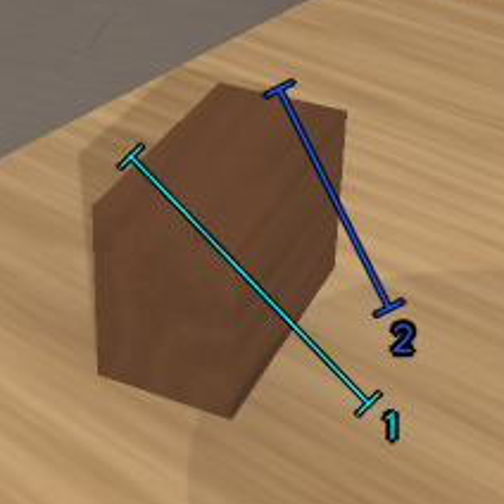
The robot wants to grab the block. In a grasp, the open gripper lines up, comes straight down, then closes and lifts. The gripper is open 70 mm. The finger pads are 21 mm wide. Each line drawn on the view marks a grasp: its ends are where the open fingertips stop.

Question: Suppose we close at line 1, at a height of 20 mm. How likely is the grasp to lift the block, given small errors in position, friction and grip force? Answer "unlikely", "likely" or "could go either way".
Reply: likely
